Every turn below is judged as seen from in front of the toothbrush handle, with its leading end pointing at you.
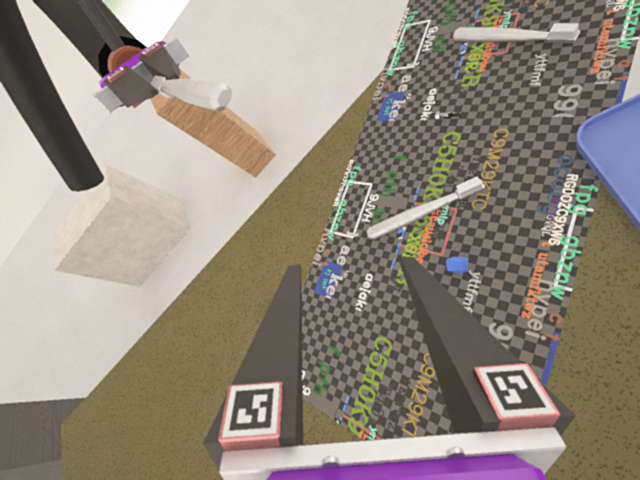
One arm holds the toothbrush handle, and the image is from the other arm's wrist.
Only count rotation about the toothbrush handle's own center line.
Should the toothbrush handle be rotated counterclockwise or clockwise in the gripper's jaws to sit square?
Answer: Clockwise
